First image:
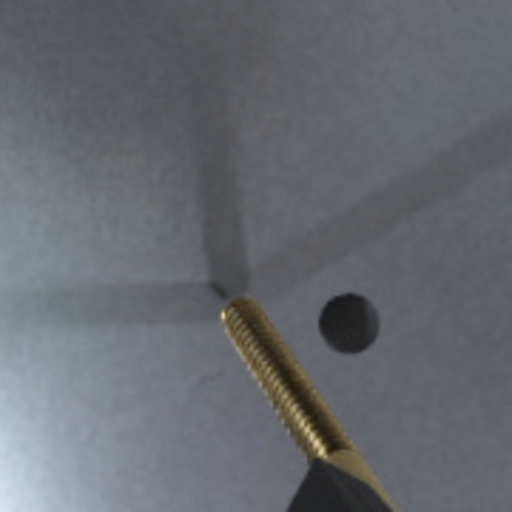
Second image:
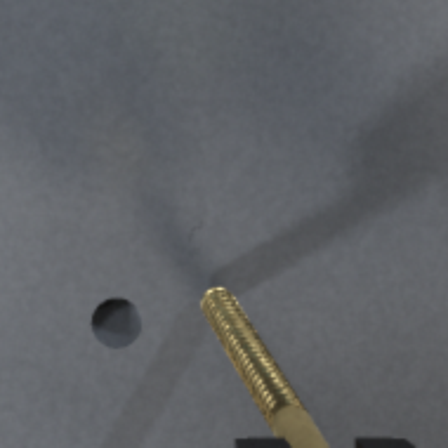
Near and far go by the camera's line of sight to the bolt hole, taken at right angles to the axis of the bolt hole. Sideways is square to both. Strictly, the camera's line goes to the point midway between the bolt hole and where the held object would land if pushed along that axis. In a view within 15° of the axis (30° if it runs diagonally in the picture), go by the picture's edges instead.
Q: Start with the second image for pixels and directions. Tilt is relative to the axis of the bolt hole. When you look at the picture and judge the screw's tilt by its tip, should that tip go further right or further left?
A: The tip should go further left.
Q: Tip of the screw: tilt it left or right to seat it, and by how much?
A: Left by 1.8°
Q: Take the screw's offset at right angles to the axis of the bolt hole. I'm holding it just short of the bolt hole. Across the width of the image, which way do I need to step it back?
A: To the left.
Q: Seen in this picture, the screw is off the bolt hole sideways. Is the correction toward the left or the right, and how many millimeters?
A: Toward the left, 8.3 mm
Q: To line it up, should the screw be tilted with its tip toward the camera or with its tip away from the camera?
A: Tilt it 2.7° with its tip toward the camera.
